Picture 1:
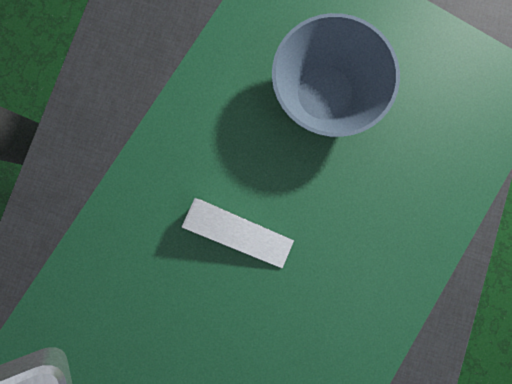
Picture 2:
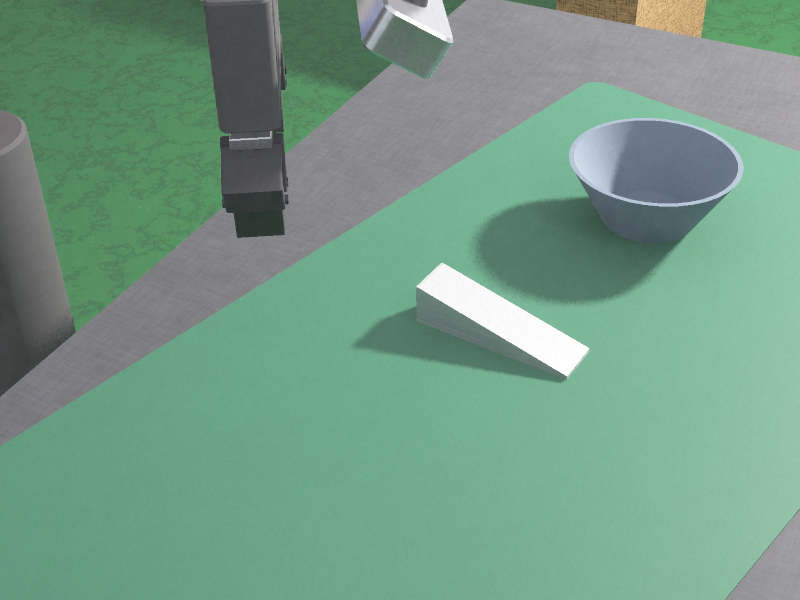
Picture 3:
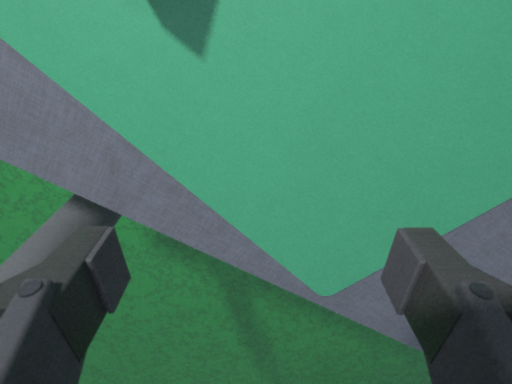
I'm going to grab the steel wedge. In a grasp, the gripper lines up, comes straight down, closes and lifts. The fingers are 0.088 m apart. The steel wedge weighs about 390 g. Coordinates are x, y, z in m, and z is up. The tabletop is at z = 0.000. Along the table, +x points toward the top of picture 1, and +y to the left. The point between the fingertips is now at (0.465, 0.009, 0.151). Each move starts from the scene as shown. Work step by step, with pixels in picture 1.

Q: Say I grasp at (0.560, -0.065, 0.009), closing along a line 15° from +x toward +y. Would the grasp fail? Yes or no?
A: Open fingertips: (183, 169) and (203, 252)
Their height above the table: 0.009 m
Way in: clear.
The fingers overlap it by 0.018 m from their tips.
They meet a corner or a slope.
That's too steep for friction to hold.
Answer: Yes

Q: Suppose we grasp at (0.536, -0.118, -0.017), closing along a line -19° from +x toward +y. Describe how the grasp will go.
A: Open fingertips: (232, 271) and (258, 195)
Their height above the table: -0.017 m
Way in: a finger hits the table at (249, 189).
Answer: A finger hits the table on the way in.
